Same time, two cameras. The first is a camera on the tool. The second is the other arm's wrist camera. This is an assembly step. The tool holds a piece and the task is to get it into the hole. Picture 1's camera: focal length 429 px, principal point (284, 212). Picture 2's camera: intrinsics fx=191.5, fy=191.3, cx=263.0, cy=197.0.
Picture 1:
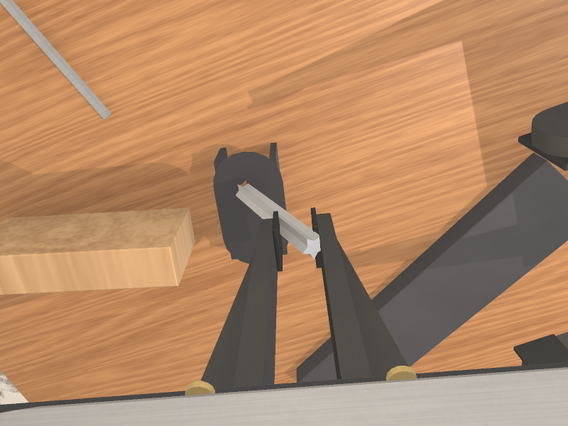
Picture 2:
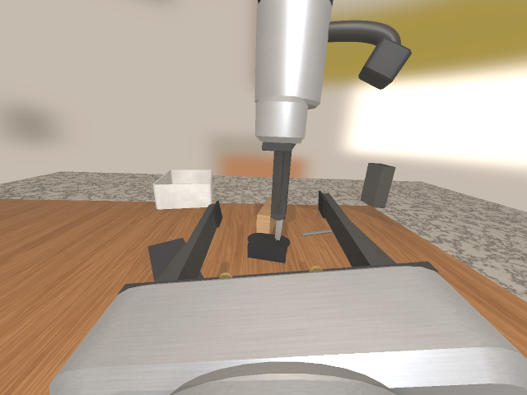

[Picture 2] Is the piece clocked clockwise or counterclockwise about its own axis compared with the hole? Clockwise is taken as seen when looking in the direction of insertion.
clockwise

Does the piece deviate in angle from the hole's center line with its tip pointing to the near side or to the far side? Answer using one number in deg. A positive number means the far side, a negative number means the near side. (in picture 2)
24
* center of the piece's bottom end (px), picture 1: (243, 191)
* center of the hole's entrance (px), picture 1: (244, 188)
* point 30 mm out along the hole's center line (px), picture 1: (237, 217)
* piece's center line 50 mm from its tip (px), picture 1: (287, 226)
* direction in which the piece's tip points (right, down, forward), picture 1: [-0.40, -0.30, 0.87]
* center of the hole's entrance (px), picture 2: (277, 240)
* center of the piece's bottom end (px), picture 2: (277, 238)
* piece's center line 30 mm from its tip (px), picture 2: (279, 224)
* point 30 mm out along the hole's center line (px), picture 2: (279, 220)
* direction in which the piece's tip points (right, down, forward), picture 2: [-0.02, 0.73, 0.68]
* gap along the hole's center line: 2.7 mm
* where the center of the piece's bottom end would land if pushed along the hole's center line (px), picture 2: (277, 240)
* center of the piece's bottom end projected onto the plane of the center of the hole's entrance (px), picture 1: (244, 189)

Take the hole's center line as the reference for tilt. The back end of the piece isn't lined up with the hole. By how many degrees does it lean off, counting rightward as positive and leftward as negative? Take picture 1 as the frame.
+21°

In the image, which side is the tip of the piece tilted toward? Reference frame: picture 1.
Left
